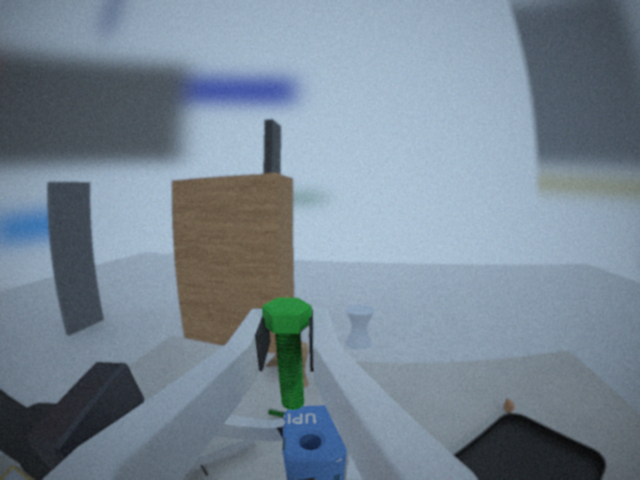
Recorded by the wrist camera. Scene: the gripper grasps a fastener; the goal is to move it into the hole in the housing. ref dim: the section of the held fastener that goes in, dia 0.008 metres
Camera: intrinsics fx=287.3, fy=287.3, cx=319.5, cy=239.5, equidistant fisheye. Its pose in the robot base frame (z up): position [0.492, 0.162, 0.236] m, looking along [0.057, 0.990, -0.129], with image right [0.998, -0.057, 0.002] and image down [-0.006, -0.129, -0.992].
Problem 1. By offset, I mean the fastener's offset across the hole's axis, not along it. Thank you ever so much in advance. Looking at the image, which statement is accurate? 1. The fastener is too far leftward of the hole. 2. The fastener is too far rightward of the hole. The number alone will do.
1
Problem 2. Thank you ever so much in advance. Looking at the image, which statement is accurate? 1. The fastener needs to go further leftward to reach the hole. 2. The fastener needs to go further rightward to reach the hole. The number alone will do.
2
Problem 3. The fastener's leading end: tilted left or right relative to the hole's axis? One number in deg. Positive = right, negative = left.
0.3
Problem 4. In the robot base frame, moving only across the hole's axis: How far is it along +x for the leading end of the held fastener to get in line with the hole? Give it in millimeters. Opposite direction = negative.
5
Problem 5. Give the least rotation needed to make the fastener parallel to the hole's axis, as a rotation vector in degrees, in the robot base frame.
[3, 0, 0]
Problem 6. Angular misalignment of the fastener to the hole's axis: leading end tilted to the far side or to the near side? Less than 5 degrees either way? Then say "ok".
ok
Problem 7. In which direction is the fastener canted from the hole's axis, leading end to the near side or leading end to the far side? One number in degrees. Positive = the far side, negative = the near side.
-2.6
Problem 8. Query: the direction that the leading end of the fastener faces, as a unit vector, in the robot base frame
[0.02, 0.03, -1.00]
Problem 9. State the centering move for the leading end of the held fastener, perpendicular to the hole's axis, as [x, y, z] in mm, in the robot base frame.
[5.3, 1.0, 0.1]
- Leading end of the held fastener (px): (293, 403)
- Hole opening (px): (310, 439)
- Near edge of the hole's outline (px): (311, 448)
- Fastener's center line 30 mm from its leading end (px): (287, 326)
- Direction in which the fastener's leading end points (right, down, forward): [0.01, 0.99, 0.16]
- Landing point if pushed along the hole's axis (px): (296, 441)
